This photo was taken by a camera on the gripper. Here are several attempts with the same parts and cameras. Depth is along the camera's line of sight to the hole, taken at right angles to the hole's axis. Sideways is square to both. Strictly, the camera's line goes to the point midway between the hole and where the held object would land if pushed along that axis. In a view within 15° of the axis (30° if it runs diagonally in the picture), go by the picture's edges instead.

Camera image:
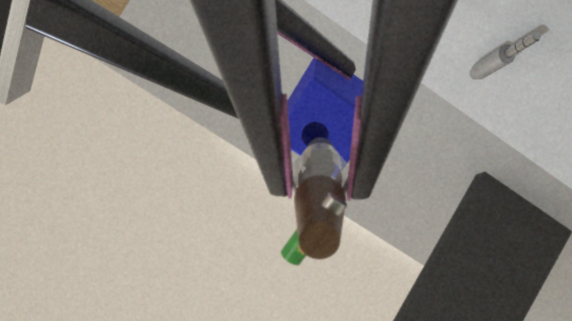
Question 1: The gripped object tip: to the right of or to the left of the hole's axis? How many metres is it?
right, 0.0022 m
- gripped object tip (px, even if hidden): (320, 149)

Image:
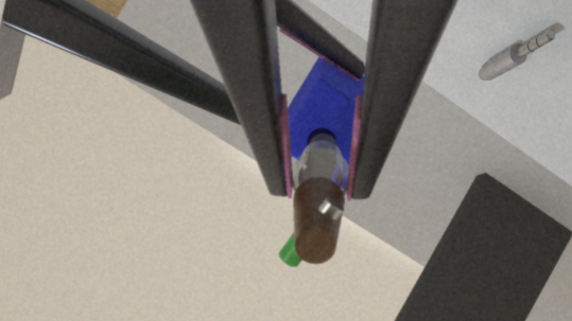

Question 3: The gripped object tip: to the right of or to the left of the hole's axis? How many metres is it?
right, 0.0004 m
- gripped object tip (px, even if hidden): (323, 145)

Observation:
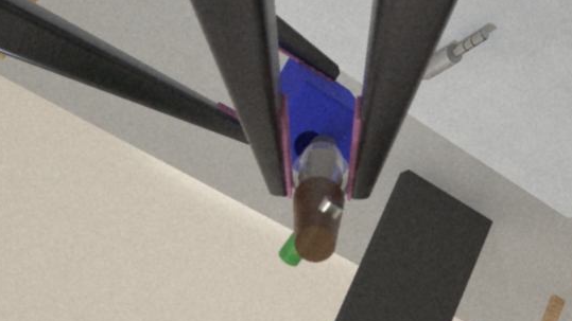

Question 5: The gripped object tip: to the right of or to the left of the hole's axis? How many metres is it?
right, 0.0040 m
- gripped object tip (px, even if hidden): (323, 146)

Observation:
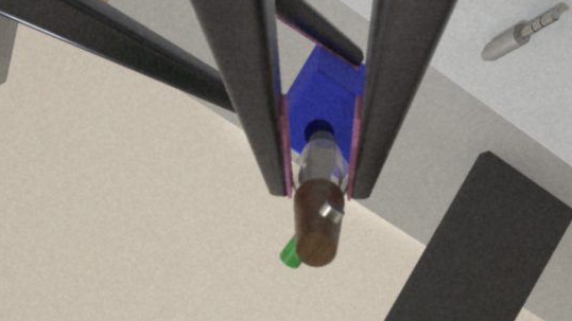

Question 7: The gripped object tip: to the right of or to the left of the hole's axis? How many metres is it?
right, 0.0012 m
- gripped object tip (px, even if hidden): (322, 142)

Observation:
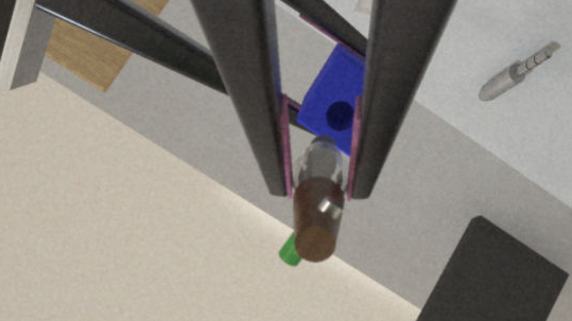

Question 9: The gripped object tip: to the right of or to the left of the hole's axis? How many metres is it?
left, 0.0050 m
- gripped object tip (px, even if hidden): (323, 146)
